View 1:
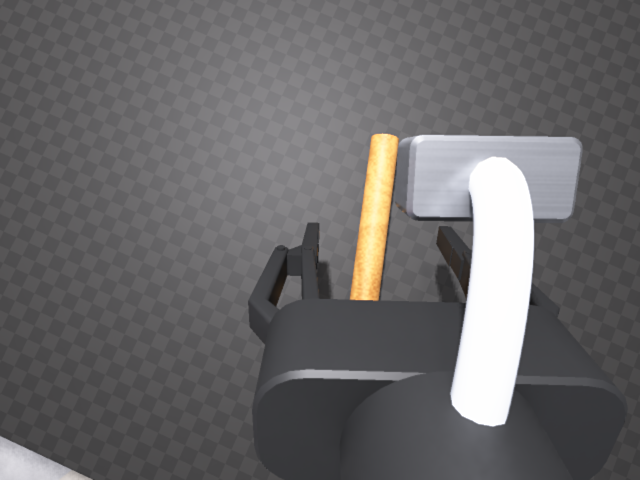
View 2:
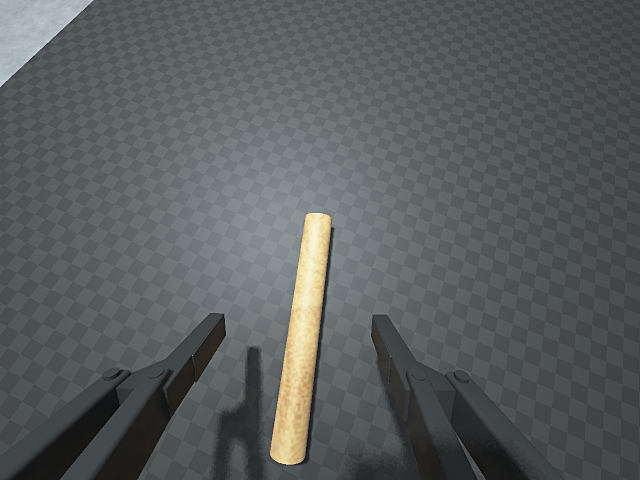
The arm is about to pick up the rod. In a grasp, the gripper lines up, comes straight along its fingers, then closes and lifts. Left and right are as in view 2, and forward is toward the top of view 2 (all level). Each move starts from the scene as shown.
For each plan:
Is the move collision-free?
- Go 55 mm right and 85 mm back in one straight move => Yes.
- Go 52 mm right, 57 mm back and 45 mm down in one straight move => No.
